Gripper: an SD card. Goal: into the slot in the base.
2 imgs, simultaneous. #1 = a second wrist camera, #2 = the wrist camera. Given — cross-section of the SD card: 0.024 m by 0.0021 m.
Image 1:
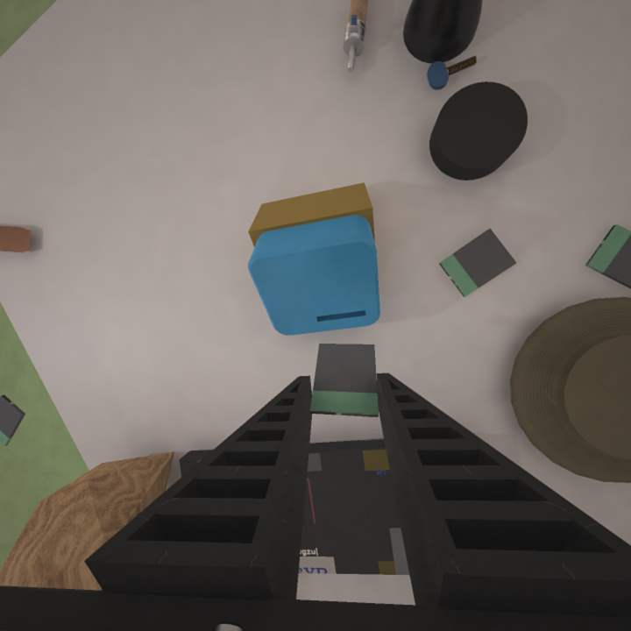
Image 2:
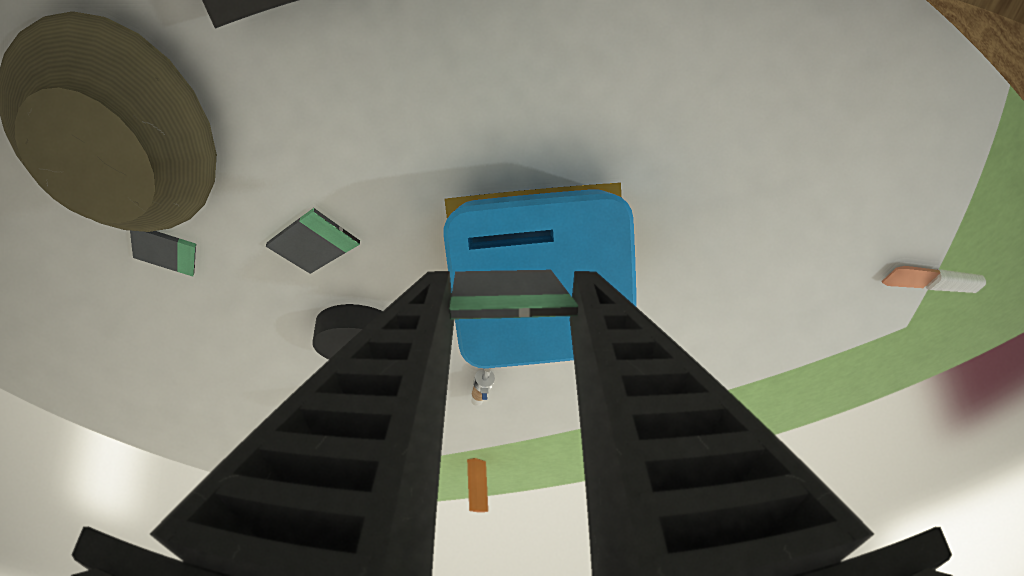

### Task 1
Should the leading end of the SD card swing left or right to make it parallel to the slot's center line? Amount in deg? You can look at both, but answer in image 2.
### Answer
5 degrees right

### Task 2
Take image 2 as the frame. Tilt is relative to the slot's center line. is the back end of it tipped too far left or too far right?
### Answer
right
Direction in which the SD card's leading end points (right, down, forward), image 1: [0.11, -0.69, 0.71]
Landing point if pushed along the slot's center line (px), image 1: (343, 308)
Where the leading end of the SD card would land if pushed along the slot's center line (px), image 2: (504, 255)

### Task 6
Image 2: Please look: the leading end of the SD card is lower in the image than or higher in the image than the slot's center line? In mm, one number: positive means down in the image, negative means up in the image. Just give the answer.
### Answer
4.8
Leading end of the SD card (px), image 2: (503, 274)
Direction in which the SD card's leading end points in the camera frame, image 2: [-0.08, -0.25, 0.96]
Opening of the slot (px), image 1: (340, 316)
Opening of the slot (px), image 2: (510, 239)
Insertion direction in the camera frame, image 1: [0.03, -0.68, 0.73]
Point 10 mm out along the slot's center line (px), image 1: (341, 329)

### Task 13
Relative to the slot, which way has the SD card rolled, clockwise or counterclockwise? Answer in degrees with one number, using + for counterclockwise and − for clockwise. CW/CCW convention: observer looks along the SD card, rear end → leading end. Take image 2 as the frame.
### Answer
-6

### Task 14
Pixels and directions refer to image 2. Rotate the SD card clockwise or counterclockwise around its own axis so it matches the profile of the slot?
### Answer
Counterclockwise
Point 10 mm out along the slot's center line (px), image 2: (510, 245)
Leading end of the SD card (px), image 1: (346, 345)
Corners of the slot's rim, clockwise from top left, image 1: (315, 316), (365, 310), (365, 315), (317, 321)

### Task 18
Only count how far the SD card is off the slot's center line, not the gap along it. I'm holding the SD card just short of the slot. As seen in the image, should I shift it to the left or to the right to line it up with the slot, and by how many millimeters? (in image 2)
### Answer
To the right, 1.8 mm

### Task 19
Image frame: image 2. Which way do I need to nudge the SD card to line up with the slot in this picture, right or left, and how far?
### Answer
Right, 1.8 mm
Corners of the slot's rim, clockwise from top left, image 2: (467, 237), (553, 229), (554, 241), (469, 249)
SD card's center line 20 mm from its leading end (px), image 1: (344, 384)

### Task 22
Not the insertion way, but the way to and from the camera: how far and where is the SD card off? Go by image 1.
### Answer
4.8 mm too close to the camera
